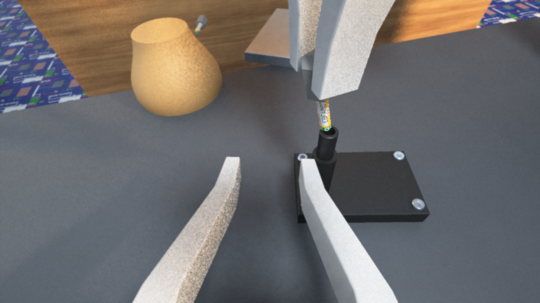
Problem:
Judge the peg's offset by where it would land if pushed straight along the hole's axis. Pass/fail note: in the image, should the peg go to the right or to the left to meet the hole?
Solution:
To the right
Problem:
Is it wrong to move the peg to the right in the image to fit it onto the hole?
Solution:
No
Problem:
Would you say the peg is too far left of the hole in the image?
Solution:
Yes
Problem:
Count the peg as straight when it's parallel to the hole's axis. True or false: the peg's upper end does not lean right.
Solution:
true
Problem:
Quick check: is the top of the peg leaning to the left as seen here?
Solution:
Yes.
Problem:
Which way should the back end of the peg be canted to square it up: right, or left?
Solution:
It should be canted right.
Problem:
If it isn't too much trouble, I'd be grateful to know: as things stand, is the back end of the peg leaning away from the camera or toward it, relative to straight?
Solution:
Toward
